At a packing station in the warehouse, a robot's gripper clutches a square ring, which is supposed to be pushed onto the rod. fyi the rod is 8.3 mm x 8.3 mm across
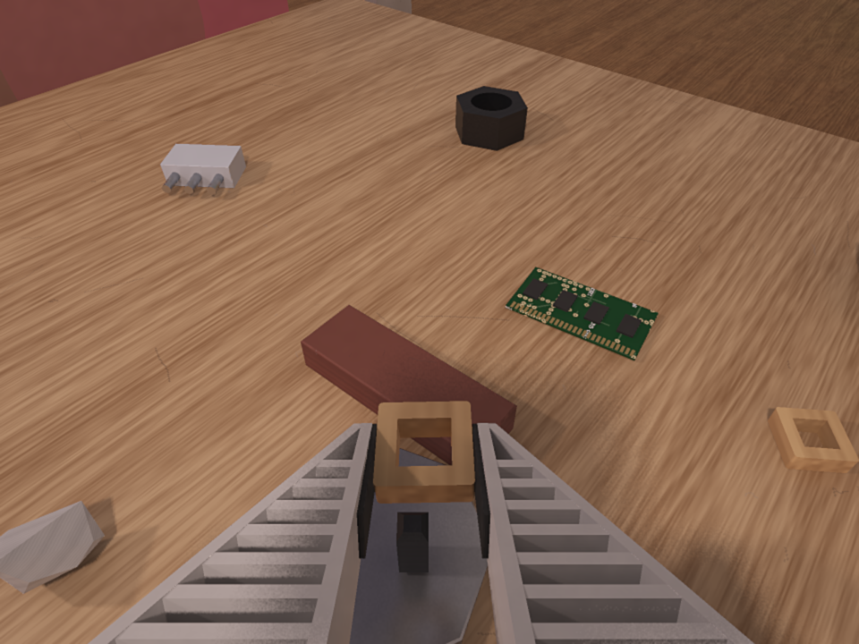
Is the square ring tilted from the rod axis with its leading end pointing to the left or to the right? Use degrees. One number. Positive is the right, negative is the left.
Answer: 2
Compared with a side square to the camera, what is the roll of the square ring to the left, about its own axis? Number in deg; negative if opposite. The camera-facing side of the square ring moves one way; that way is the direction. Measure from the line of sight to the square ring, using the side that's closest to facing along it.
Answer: 4
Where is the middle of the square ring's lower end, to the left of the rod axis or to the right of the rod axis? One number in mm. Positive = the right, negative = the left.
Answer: 3.5
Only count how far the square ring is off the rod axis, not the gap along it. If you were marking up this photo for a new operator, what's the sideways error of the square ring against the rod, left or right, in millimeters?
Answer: Right, 3.5 mm
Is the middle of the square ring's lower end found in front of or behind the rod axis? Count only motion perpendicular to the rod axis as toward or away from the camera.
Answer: in front
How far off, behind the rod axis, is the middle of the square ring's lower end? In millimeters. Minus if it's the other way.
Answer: -1.6
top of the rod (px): [412, 523]
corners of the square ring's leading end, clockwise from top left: [381, 422], [469, 420], [474, 502], [376, 504]
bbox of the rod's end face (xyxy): [403, 515, 421, 532]
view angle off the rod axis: 26 deg
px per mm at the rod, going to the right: 3.8
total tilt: 2 deg
